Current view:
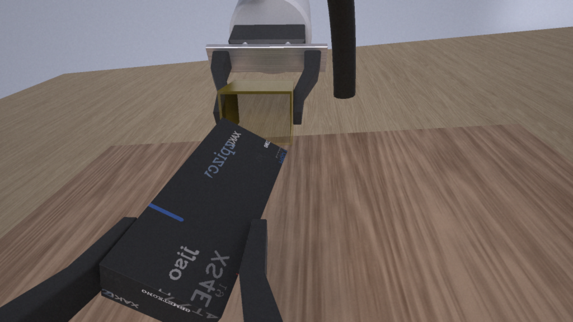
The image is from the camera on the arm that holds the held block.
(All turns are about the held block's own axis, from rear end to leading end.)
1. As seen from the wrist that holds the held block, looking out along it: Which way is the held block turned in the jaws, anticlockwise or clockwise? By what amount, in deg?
Clockwise, 26°

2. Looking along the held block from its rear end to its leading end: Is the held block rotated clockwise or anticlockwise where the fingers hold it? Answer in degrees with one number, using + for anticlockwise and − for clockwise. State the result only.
-26

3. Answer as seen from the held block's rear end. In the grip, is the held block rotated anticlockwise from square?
No

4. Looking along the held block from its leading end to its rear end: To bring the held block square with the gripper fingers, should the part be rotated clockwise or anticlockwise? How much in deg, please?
Clockwise, 26°
